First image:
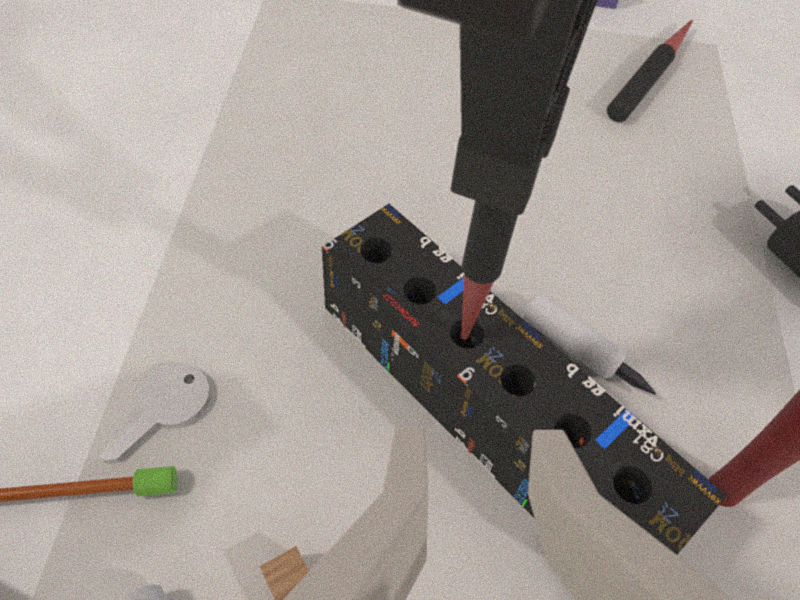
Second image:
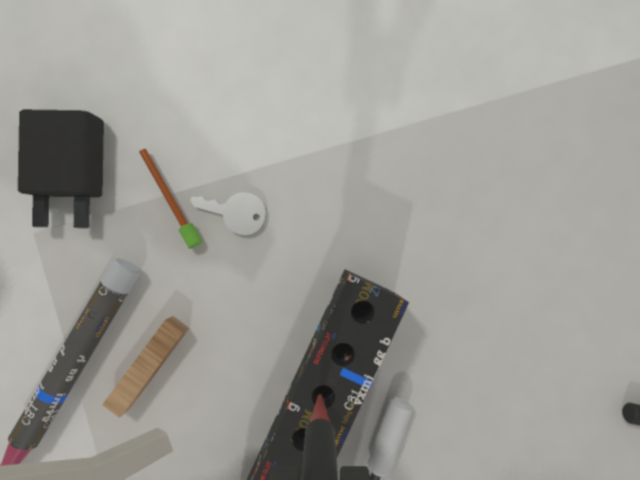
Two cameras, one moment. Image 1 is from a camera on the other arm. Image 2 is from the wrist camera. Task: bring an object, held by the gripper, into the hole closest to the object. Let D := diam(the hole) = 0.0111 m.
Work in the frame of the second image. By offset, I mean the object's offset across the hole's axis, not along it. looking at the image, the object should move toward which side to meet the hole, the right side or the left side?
the right side
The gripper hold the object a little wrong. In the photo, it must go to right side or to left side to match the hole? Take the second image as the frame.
Right side
